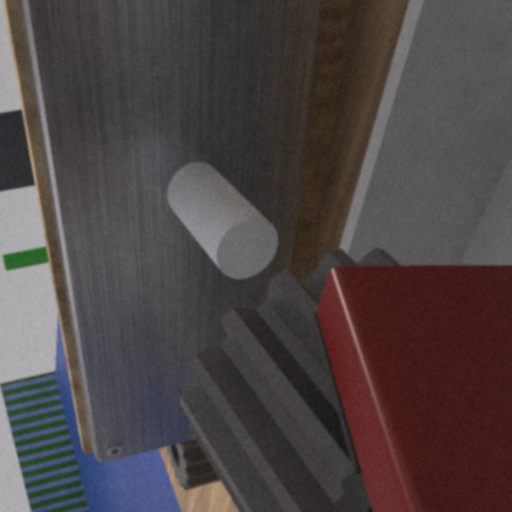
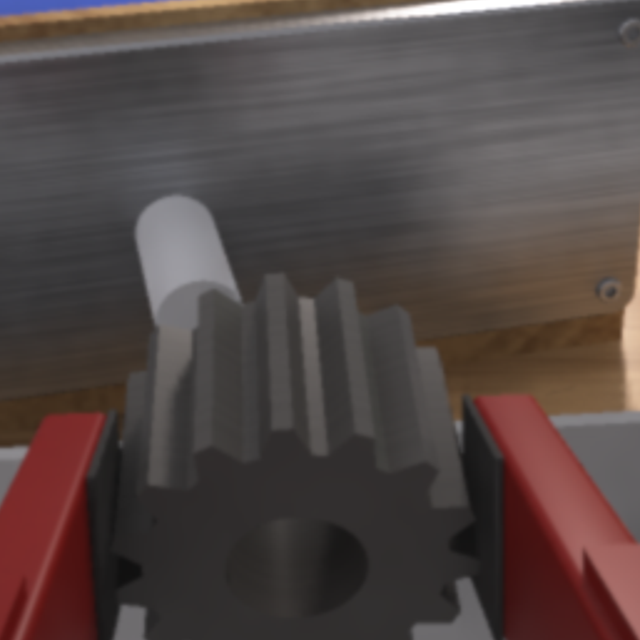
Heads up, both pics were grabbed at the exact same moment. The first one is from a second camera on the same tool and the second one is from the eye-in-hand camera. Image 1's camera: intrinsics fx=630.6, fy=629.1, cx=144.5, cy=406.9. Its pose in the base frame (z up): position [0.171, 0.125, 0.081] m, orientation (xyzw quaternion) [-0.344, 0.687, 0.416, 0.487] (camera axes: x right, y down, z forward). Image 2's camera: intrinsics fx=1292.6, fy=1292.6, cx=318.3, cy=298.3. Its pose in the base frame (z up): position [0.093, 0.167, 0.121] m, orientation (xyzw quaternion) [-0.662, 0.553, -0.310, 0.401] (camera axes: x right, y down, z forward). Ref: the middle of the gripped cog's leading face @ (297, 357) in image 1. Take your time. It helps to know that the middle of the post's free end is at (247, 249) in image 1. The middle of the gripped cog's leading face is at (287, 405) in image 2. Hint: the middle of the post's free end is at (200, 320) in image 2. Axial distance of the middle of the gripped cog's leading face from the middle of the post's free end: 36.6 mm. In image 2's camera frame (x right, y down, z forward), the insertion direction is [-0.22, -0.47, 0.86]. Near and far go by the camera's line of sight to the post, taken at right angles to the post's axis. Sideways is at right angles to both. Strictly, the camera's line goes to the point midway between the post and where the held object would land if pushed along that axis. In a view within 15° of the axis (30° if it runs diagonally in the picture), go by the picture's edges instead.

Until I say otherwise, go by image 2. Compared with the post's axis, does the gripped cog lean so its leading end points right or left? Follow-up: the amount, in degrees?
10 degrees right
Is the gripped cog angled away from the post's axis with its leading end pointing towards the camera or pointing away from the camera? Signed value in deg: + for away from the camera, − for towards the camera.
-4
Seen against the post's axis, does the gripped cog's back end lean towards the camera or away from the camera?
Away
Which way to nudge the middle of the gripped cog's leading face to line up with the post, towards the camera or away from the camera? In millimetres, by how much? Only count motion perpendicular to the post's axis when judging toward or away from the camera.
8.3 mm away
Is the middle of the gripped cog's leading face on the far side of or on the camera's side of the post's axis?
Camera's side
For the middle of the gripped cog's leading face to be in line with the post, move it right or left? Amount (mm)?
6.6 mm left
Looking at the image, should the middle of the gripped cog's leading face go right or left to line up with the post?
Left
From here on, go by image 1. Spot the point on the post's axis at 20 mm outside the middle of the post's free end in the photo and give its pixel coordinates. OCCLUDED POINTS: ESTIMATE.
(299, 307)
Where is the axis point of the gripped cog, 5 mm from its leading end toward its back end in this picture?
(318, 383)
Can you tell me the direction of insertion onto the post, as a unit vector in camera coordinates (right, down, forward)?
[-0.29, -0.63, 0.72]
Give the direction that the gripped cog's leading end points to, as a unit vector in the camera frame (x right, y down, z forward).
[-0.40, -0.71, 0.57]
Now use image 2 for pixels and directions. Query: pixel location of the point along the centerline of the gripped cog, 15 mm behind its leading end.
(293, 507)
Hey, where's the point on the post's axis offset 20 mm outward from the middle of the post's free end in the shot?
(223, 402)
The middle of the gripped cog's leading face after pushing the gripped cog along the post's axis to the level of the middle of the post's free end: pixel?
(231, 252)
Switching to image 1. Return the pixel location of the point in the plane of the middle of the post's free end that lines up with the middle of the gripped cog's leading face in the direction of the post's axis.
(197, 234)
